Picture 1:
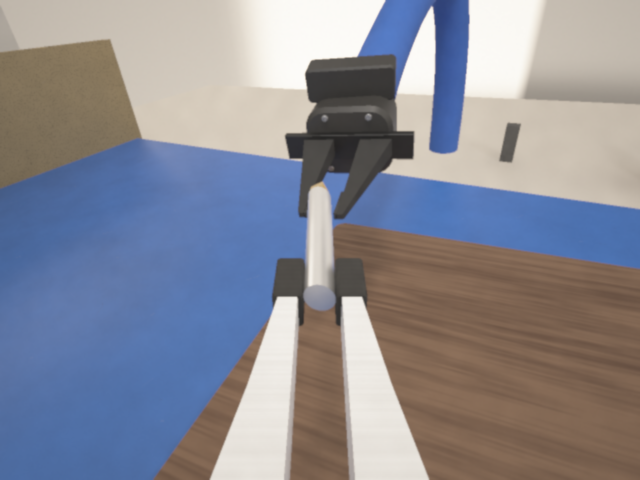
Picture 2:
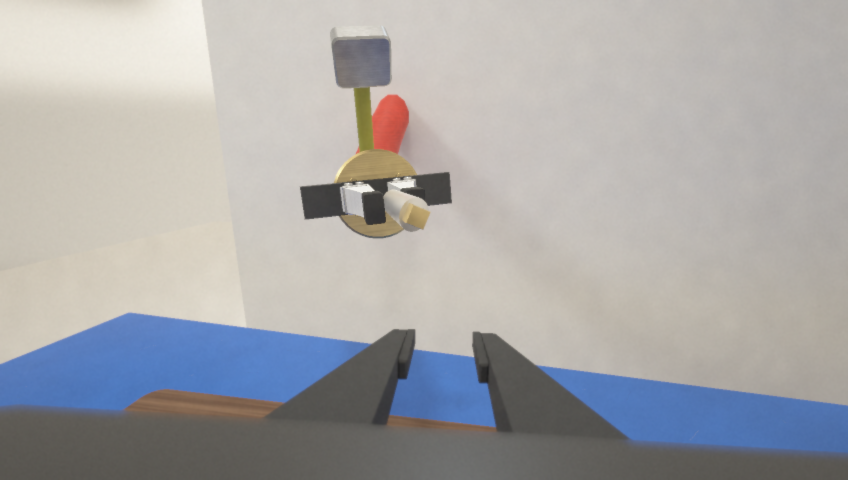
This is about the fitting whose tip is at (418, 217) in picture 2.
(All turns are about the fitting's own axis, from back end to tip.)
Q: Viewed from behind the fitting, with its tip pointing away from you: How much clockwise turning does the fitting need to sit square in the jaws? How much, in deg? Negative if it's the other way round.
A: 28
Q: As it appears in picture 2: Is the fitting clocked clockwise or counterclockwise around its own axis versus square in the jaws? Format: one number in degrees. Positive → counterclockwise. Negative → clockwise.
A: -28
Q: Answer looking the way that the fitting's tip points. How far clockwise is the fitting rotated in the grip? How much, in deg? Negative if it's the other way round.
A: -28
